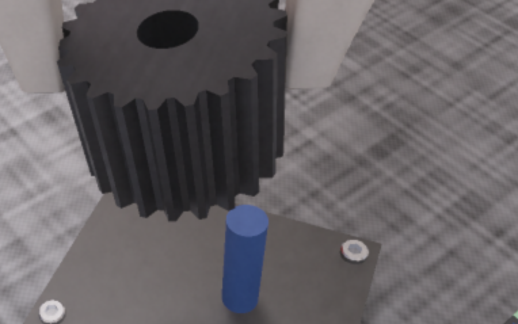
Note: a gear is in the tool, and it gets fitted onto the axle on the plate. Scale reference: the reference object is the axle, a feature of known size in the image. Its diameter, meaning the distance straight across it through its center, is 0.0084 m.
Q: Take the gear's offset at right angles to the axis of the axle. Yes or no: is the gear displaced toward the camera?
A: Yes
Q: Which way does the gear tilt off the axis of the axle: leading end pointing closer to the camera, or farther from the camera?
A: farther
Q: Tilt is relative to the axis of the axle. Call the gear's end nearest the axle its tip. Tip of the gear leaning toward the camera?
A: No
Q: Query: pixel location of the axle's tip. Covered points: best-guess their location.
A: [247, 220]
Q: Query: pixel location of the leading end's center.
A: [183, 143]
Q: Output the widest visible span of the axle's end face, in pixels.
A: 42
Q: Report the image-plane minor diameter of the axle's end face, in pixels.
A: 31
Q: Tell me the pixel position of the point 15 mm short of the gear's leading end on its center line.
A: [173, 74]
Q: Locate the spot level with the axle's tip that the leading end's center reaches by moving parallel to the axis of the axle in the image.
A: [184, 251]
